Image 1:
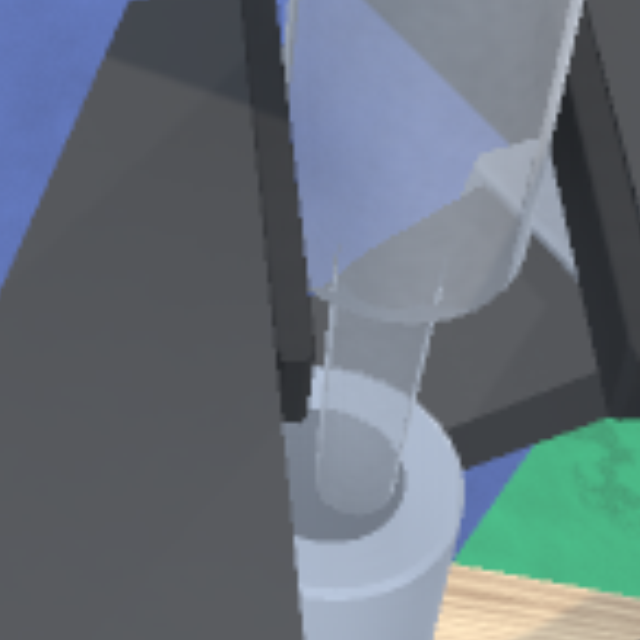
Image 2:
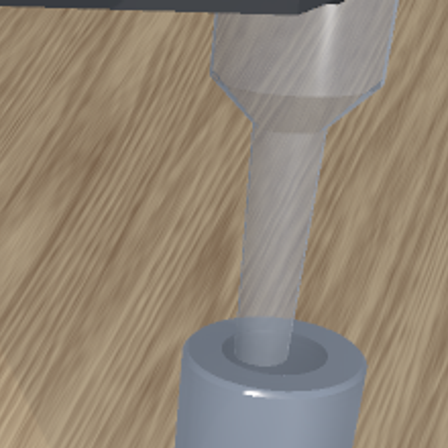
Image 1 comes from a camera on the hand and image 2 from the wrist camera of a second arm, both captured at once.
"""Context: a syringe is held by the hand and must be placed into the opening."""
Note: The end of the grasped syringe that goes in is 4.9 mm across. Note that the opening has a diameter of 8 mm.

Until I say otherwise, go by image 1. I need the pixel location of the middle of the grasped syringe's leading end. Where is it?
[354, 481]

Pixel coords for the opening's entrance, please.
[324, 473]

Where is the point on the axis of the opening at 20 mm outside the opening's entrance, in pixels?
[364, 213]

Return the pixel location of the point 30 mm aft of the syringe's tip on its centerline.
[423, 58]

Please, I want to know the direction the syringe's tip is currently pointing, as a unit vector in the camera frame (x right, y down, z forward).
[0.00, 0.70, 0.71]

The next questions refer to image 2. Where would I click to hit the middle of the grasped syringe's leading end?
[260, 354]

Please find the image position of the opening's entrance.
[274, 351]

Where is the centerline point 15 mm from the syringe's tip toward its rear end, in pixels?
[286, 153]

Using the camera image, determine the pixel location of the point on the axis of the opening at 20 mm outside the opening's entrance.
[310, 75]

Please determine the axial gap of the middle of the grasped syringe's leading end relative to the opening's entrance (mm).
0.2 mm

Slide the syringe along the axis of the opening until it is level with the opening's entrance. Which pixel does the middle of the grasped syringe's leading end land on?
[260, 356]

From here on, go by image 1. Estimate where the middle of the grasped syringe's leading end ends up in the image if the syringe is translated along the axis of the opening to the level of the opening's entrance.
[354, 483]

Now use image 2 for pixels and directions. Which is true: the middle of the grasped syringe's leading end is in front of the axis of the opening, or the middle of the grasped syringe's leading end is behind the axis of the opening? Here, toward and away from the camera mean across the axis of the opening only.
in front

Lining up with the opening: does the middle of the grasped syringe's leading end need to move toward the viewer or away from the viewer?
away

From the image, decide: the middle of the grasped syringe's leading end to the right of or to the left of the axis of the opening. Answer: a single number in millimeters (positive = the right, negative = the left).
-1.0

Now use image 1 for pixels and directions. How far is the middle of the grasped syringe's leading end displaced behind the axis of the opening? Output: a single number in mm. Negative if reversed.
-0.2

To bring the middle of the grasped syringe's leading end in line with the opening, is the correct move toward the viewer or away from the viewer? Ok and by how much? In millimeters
away, 0.2 mm
